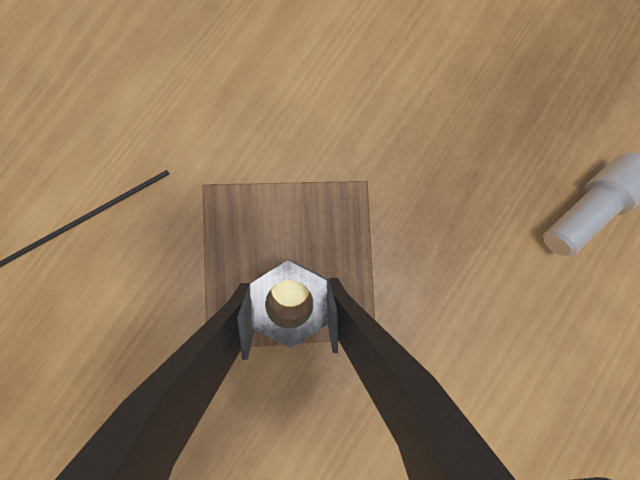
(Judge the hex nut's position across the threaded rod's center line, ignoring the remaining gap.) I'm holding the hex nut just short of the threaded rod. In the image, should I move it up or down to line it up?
up
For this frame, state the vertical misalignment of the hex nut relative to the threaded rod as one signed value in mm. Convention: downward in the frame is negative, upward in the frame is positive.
-4.9 mm
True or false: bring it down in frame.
False
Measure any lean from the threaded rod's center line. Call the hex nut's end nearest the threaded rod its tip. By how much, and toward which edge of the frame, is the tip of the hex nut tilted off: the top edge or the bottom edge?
2° toward the top edge
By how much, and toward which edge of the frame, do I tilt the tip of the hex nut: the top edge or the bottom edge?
2° toward the bottom edge
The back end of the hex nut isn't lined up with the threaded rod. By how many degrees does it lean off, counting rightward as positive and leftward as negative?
-2°
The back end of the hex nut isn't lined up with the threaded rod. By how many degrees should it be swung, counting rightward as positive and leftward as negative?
+2°
